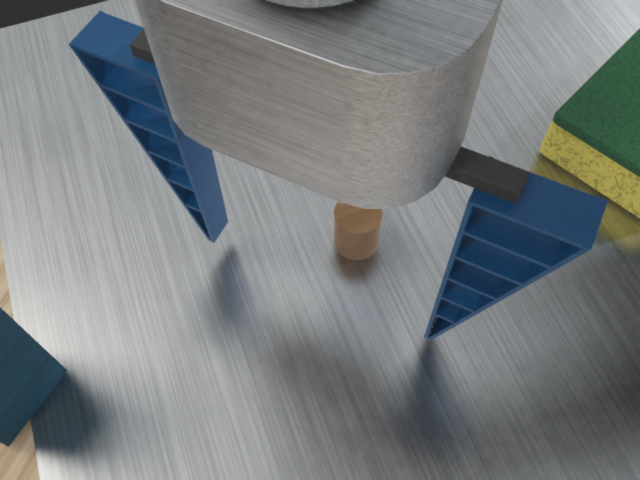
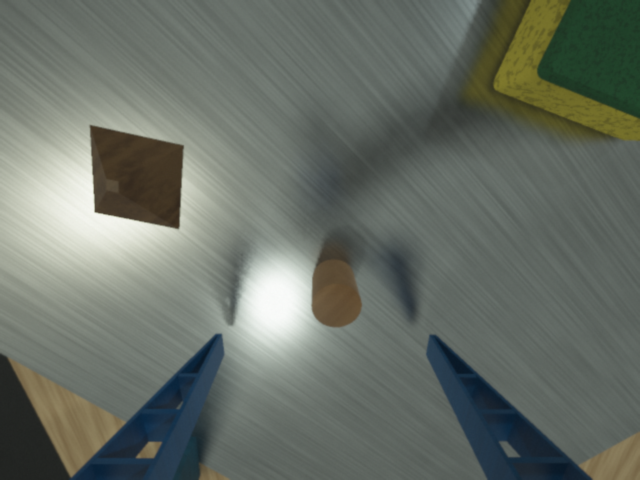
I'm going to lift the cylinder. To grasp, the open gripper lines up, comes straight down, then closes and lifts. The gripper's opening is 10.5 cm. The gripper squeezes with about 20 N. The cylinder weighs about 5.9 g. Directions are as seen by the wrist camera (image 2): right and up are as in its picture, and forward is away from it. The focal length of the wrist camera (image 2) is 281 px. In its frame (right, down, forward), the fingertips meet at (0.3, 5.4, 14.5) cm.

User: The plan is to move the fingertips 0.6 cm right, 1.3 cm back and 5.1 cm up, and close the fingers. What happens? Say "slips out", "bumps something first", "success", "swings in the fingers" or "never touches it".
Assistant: never touches it

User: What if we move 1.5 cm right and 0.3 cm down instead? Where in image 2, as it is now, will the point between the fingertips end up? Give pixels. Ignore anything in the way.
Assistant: (354, 350)
